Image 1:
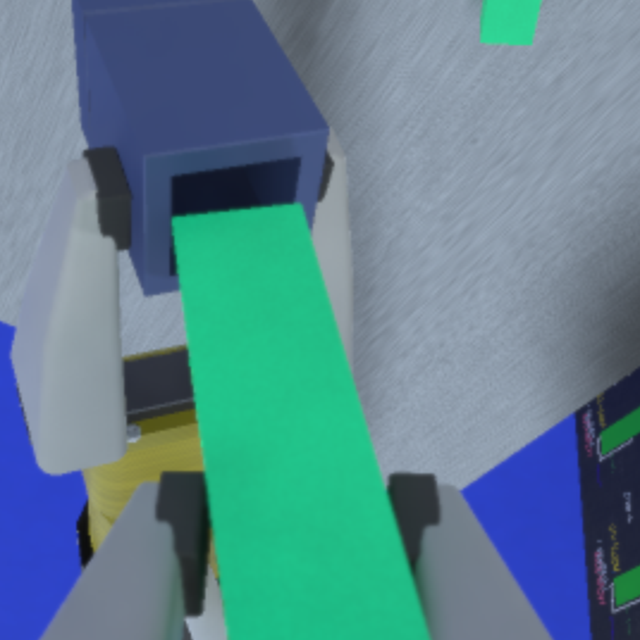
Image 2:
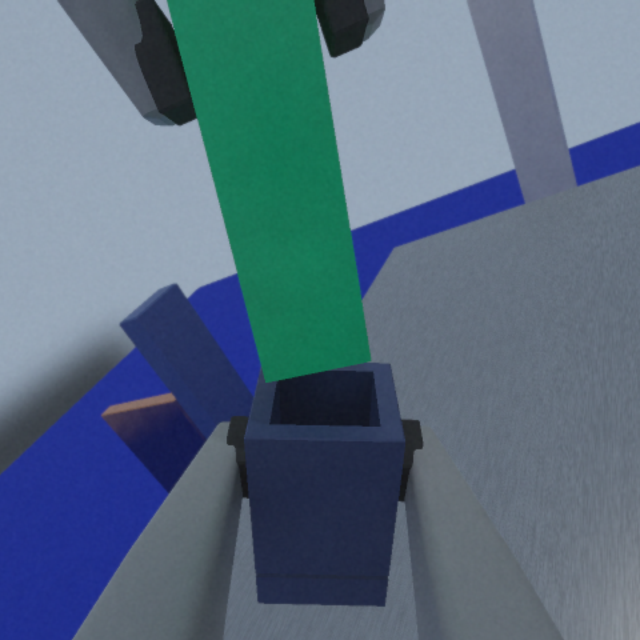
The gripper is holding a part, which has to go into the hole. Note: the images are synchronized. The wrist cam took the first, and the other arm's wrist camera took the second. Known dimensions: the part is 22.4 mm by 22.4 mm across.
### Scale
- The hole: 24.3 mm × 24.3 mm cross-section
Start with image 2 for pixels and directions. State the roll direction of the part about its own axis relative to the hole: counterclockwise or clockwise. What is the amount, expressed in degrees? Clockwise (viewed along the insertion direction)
5.5 degrees counterclockwise
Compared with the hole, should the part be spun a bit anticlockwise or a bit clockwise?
clockwise
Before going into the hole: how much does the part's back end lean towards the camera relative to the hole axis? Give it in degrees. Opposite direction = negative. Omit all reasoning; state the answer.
-6.9
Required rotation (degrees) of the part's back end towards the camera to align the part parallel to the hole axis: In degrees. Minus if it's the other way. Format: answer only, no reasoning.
6.9
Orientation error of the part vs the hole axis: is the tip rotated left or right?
right
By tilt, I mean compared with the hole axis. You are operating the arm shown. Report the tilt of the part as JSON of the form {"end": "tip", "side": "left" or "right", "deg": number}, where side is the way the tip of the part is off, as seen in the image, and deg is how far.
{"end": "tip", "side": "right", "deg": 11.5}
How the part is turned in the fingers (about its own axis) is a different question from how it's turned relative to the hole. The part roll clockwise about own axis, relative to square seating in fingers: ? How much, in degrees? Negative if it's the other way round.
-0.6
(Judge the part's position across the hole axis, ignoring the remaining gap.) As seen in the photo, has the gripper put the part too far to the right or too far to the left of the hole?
It has put it too far to the left.
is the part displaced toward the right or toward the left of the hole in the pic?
toward the left
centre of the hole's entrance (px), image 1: (233, 218)
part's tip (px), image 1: (239, 262)
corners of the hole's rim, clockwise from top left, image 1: (171, 175), (301, 156), (286, 255), (169, 276)
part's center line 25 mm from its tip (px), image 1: (259, 357)
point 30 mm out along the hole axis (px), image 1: (288, 334)
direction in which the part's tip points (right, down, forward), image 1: [-0.14, -0.74, 0.66]
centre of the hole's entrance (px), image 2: (325, 395)
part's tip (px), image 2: (315, 353)
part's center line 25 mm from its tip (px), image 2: (292, 241)
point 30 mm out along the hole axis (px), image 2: (327, 273)
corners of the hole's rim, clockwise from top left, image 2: (278, 369), (373, 371), (380, 426), (269, 424)
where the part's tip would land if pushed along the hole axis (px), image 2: (315, 395)
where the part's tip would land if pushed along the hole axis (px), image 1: (220, 220)
